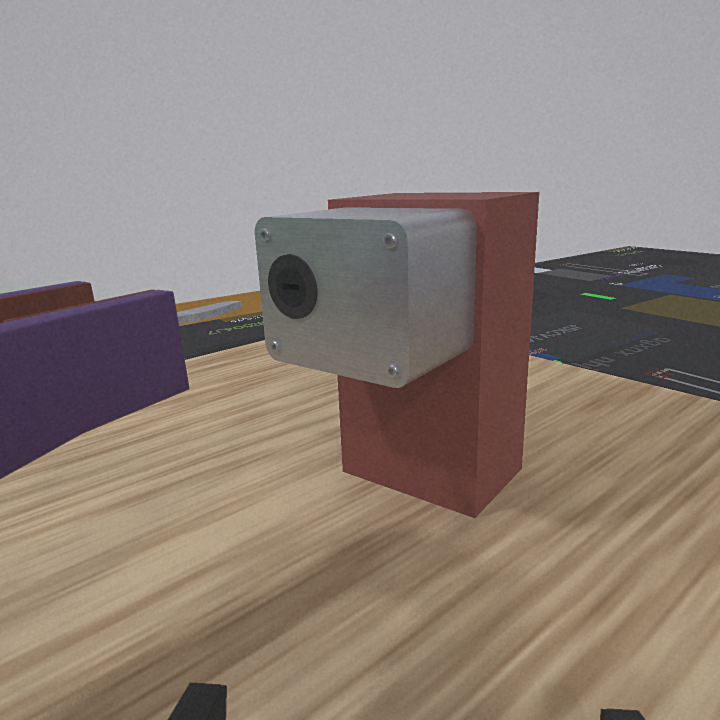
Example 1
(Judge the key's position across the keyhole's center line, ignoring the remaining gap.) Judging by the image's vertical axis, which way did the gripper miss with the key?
Down
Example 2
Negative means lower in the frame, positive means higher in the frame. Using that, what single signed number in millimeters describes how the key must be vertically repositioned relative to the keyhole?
+1.1 mm
